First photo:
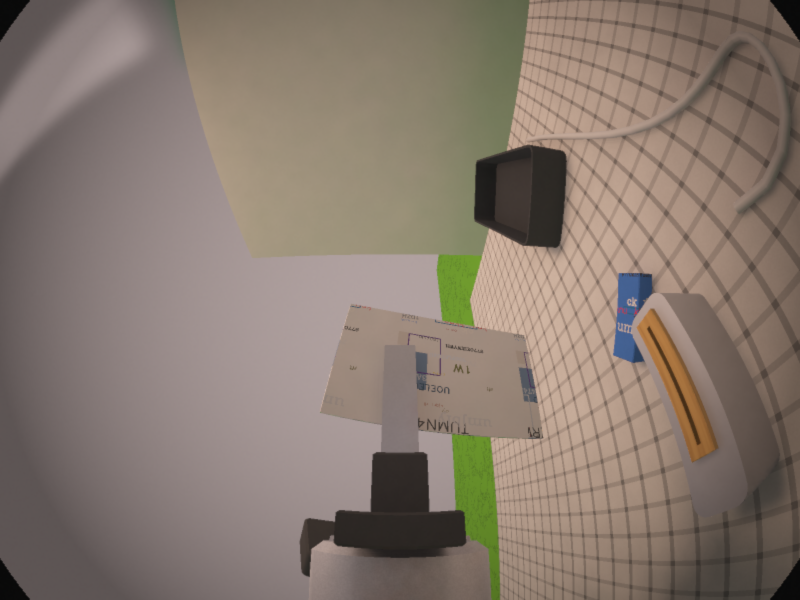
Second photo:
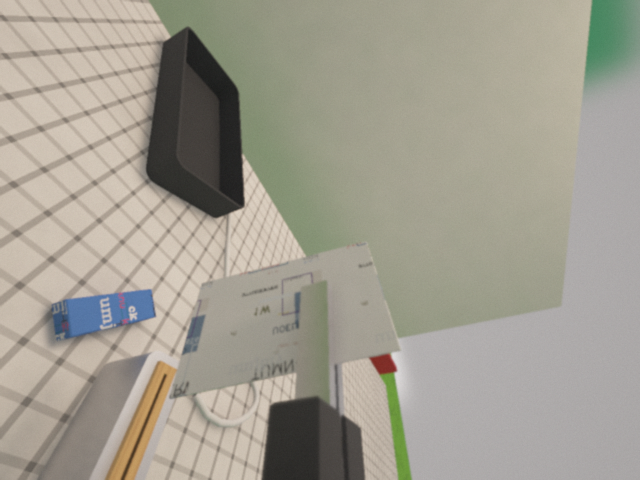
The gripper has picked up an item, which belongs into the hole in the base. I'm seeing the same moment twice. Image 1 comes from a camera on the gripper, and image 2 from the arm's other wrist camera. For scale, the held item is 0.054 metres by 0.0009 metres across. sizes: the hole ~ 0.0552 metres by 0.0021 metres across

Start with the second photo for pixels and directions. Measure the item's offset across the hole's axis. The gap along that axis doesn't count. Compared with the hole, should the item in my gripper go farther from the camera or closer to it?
It should go farther from the camera.
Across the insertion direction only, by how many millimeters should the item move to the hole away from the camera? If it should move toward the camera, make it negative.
+17.7 mm
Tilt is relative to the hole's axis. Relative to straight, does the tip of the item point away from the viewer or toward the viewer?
toward
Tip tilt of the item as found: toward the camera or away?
As found, the tip is tilted 11° toward the camera.
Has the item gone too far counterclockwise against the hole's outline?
Yes
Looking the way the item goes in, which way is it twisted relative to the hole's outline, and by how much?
Counterclockwise, 2°
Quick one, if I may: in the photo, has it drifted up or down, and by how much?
Up, 38.5 mm
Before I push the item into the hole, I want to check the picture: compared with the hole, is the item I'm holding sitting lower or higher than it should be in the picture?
higher
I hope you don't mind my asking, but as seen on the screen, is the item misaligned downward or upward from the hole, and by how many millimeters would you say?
Upward, 38.5 mm
